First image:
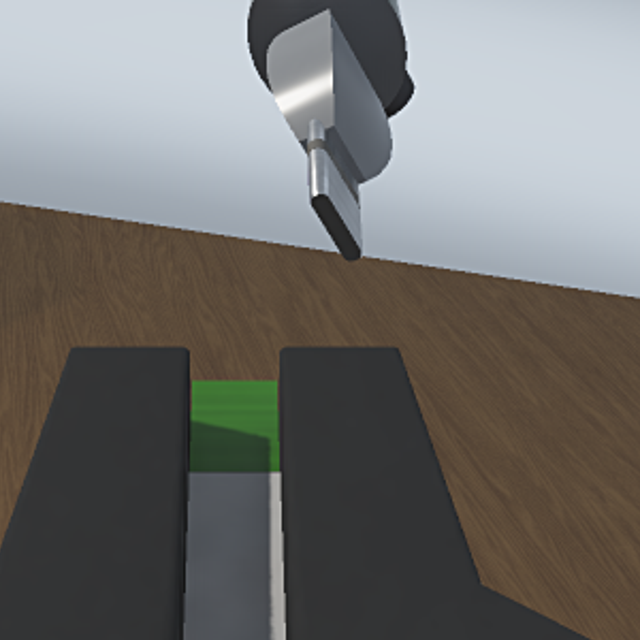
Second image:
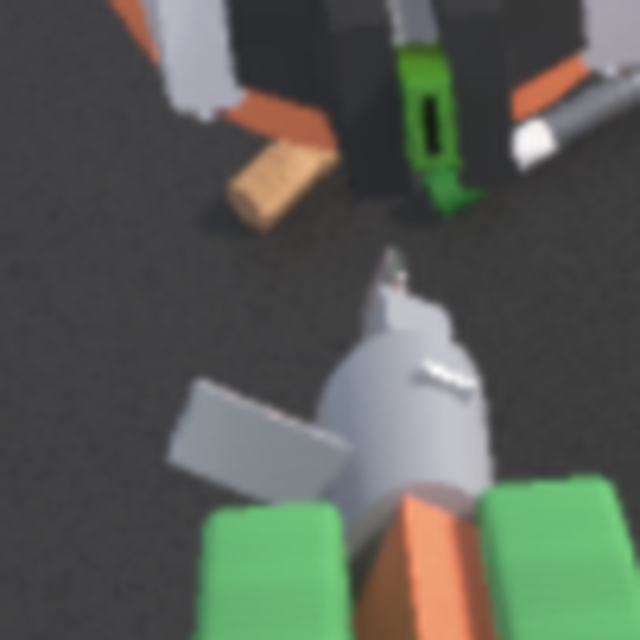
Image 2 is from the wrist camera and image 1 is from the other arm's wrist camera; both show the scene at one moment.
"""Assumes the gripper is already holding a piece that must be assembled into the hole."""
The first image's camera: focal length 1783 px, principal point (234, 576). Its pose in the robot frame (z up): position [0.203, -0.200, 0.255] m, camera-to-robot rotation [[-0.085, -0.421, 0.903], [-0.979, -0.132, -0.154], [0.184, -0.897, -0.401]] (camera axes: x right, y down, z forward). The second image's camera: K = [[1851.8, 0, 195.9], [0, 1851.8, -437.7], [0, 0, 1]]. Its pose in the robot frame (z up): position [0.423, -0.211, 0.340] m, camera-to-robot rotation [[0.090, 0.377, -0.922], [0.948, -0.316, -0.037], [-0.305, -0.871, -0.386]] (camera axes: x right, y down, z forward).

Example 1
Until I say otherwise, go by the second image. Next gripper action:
Tilt the piece's rear end 8° away from the camera, pivoting on its tip. Twist it 29° counterclockwise, as seen from its rear end. Move the piece 6 mm right. Then push it straight in.
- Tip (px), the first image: (336, 228)
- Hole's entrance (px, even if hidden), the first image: (234, 449)
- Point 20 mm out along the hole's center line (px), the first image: (234, 265)
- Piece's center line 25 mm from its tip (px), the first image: (326, 26)
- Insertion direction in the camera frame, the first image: [0.00, 0.62, -0.79]
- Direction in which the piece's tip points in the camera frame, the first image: [-0.01, 0.72, -0.69]
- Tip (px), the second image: (381, 284)
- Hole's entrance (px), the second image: (431, 126)
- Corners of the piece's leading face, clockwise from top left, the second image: (388, 246), (403, 253), (375, 321), (359, 314)
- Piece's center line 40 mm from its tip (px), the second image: (416, 584)
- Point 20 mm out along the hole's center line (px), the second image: (456, 244)
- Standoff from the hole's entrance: 25 mm
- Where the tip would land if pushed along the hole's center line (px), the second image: (361, 133)
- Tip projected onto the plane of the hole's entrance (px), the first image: (357, 447)
